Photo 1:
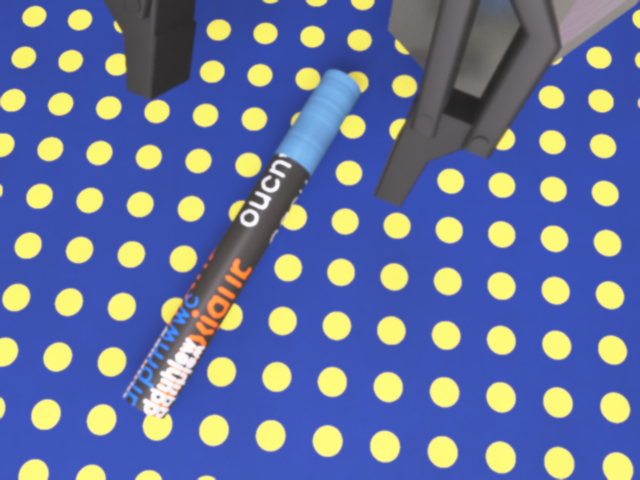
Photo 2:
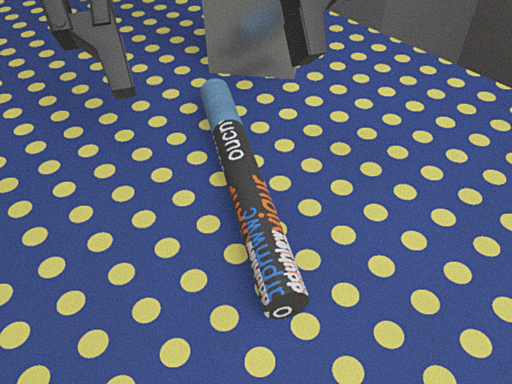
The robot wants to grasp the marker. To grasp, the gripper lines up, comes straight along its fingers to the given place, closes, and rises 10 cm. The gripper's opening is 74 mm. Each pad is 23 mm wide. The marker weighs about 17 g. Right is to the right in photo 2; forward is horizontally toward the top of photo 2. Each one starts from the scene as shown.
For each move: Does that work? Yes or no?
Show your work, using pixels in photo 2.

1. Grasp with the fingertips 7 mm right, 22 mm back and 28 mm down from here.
Open fingertips: (156, 175) and (316, 139)
Their height above the table: 14 mm
Way in: clear.
The fingers overlap it by 12 mm from their tips.
Width at the pads: 15 mm
Once gripped, the pads press on it about 5° from head-on.
Weight: about 17 g
Center of mass: (241, 171)
The pads can hold that.
Answer: Yes

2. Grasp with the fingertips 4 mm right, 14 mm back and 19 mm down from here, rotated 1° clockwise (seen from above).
Open fingertips: (146, 147) and (308, 114)
Their height above the table: 23 mm
Way in: clear.
The fingers overlap it by 1 mm from their tips.
They meet a corner or a slope.
That's too steep for friction to hold.
Answer: No

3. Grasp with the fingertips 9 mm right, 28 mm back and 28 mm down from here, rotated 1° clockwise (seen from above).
Open fingertips: (157, 185) and (321, 149)
Their height above the table: 14 mm
Way in: clear.
The fingers overlap it by 12 mm from their tips.
Width at the pads: 15 mm
Once gripped, the pads press on it about 5° from head-on.
Weight: about 17 g
Center of mass: (241, 171)
The pads can hold that.
Answer: Yes

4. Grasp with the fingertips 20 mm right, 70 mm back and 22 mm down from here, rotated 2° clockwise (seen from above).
Open fingertips: (166, 256) and (364, 207)
Their height above the table: 20 mm
Way in: clear.
The fingers overlap it by 4 mm from their tips.
They meet a corner or a slope.
That's too steep for friction to hold.
Answer: No

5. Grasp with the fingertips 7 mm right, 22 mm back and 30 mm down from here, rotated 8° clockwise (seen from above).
Open fingertips: (156, 172) and (319, 150)
Their height above the table: 12 mm
Way in: clear.
The fingers overlap it by 15 mm from their tips.
Width at the pads: 15 mm
Once gripped, the pads press on it head-on.
Weight: about 17 g
Center of mass: (241, 171)
The pads can hold that.
Answer: Yes
